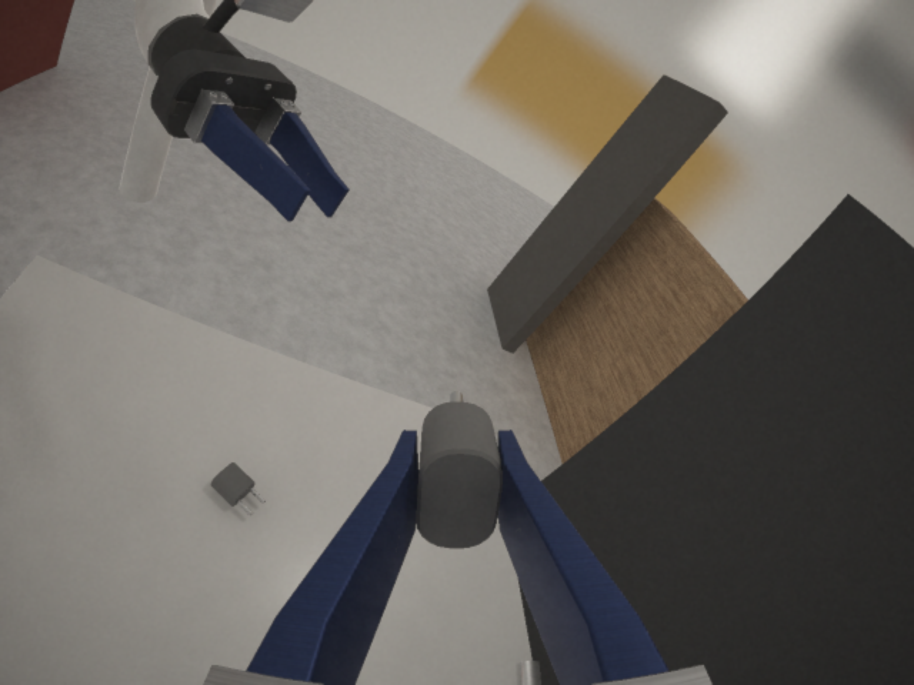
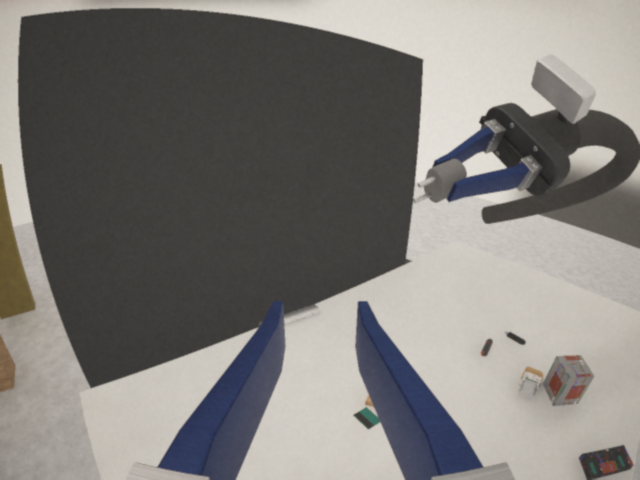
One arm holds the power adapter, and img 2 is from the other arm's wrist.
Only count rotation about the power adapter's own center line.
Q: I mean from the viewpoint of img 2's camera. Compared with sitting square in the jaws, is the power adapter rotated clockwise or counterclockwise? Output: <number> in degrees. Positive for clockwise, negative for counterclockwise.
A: -5
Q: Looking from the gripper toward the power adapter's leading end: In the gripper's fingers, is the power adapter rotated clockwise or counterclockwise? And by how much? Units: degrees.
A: clockwise, 5 degrees
